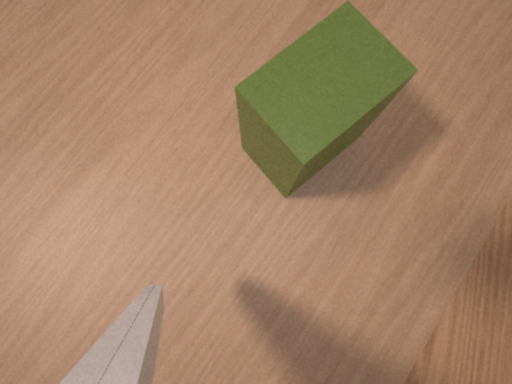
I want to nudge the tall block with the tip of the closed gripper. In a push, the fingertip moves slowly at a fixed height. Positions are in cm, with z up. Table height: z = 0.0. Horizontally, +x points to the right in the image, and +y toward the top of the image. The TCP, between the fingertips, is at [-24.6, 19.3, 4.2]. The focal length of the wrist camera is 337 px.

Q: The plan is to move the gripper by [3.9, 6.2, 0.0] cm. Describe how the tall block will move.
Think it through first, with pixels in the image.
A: The push goes from [157, 293] to [271, 118].
In the image, it goes mostly up.
The center of mass is at [311, 117]. Projected to the push's height, it's at [316, 105].
The push's line passes left of the center of mass.
Pushing up, left of the center of mass, turns it clockwise.
Answer: It slides, and turns clockwise by about 10° (seen from above).

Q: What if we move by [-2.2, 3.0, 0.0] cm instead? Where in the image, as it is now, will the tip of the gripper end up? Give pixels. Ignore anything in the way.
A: [98, 203]

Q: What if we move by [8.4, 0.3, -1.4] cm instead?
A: [391, 281]

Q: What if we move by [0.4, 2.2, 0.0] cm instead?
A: [172, 226]

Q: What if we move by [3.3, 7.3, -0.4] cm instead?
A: [257, 95]
